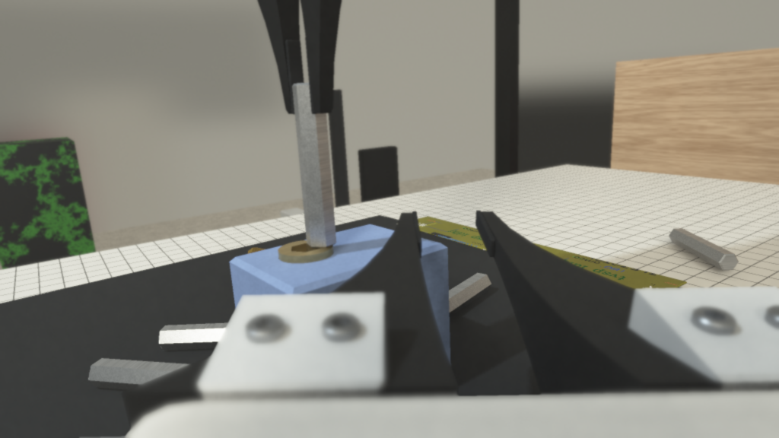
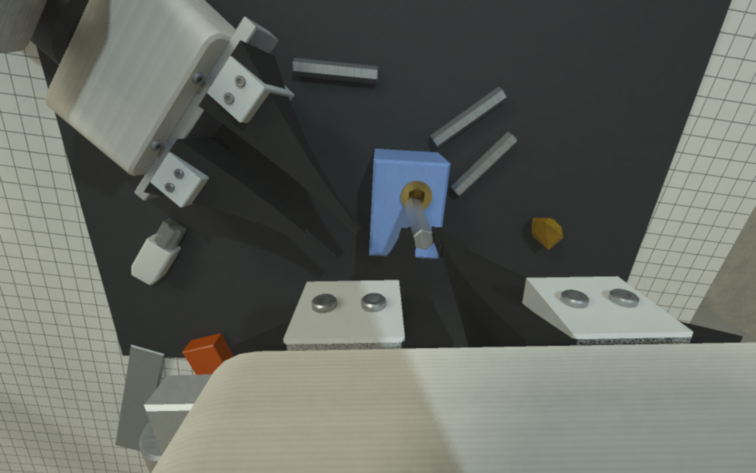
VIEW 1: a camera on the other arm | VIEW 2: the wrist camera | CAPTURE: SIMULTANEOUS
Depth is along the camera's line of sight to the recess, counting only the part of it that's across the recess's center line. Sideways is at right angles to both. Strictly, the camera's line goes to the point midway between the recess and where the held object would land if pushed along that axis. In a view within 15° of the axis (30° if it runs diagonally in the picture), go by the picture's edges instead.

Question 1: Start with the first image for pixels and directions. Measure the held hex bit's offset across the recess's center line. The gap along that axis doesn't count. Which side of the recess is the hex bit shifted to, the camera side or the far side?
The far side, 1 mm.
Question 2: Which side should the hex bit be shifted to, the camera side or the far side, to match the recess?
The camera side, 1 mm.
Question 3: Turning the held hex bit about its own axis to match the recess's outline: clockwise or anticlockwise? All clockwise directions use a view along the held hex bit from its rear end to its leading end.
Clockwise
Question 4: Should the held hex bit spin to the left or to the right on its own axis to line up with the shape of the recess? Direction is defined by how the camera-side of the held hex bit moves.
Left
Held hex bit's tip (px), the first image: (321, 244)
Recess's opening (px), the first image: (305, 247)
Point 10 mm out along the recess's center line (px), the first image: (302, 212)
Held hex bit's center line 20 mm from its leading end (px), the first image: (315, 173)
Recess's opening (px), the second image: (416, 197)
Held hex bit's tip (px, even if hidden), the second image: (412, 205)
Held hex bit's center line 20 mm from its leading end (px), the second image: (416, 219)
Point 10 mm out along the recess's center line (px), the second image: (418, 202)
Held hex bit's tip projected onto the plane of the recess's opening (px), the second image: (412, 205)
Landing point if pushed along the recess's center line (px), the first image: (321, 245)
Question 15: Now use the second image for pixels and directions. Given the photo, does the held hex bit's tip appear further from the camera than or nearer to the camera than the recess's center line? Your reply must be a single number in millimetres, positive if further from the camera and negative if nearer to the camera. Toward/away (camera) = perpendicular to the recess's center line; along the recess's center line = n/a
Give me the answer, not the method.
+3
